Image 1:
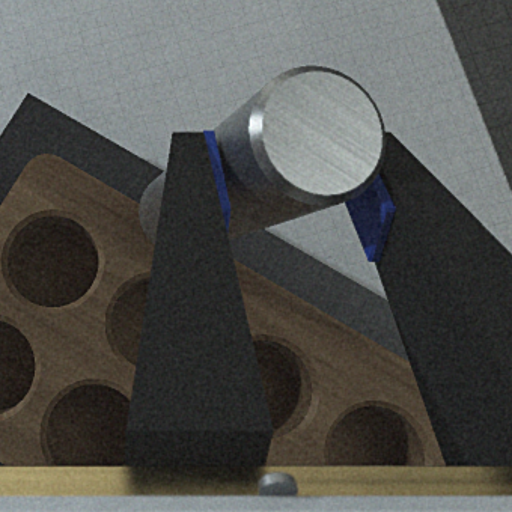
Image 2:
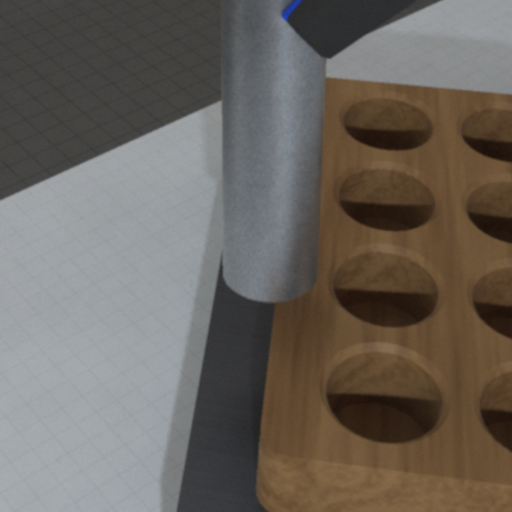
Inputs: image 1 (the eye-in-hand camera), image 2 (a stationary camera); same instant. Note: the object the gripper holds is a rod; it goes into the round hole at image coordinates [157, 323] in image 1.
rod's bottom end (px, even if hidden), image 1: (177,213)
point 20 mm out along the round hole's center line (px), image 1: (161,322)
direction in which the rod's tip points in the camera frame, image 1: [-0.15, 0.18, 0.97]
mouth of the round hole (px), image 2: (386,283)
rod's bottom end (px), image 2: (270,277)
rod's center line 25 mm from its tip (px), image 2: (271,207)
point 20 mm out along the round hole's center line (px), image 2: (393,235)
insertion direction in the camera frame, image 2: [-0.01, 0.80, 0.60]
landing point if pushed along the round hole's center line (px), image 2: (268,301)
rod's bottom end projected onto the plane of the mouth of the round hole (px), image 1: (175,218)

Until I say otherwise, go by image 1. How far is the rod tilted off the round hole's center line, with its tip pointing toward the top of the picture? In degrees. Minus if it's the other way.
1

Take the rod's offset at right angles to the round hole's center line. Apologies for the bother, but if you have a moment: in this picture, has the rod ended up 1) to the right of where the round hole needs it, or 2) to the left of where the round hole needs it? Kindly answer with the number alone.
1

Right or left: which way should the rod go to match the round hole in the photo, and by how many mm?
Left, 7 mm

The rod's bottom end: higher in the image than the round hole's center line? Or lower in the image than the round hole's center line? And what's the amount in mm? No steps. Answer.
37 mm higher
